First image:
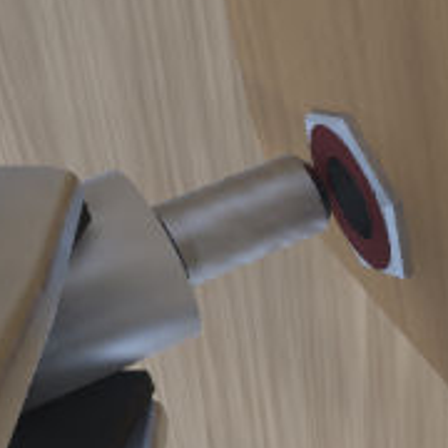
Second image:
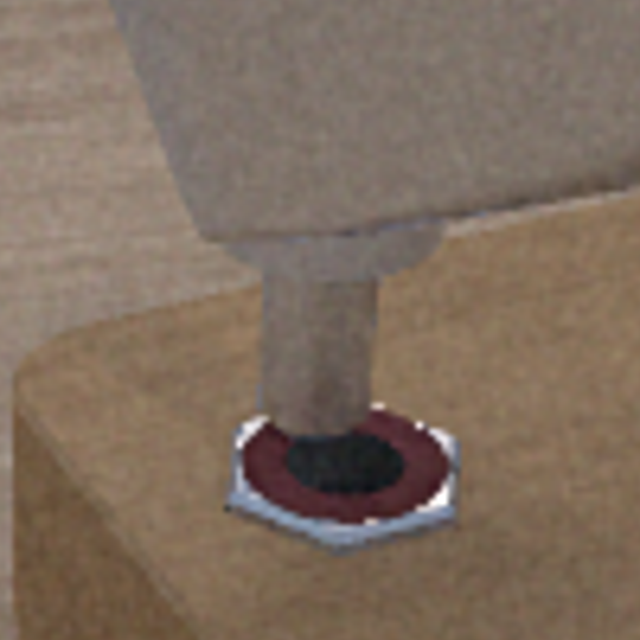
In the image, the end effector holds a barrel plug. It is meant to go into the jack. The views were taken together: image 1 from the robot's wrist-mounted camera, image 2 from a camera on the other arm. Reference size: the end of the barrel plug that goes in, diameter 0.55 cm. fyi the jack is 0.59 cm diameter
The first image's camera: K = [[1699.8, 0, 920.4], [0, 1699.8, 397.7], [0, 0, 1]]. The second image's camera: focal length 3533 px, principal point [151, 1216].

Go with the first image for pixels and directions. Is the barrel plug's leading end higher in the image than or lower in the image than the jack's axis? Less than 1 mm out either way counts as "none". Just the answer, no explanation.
Higher

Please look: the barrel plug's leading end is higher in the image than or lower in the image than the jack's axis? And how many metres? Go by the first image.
Higher, 0.001 m
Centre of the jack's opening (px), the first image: [350, 198]
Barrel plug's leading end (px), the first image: [316, 188]
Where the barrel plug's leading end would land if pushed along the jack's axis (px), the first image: [331, 182]
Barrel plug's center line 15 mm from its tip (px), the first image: [92, 279]
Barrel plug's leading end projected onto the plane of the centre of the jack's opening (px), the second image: [311, 438]
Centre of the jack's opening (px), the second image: [345, 463]
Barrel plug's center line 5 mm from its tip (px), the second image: [318, 329]

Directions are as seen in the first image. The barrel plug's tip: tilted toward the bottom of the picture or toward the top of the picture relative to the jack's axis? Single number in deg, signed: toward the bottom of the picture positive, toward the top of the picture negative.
-1
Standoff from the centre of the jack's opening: 0.001 m
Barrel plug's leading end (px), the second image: [312, 419]
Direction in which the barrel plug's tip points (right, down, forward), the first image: [0.74, -0.44, 0.51]
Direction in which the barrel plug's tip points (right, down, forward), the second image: [-0.02, 0.69, 0.72]

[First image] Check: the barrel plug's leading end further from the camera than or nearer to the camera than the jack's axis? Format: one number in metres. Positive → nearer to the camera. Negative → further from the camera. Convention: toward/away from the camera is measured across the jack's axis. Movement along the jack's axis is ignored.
-0.002

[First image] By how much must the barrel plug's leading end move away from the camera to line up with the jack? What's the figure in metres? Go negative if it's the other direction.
-0.002
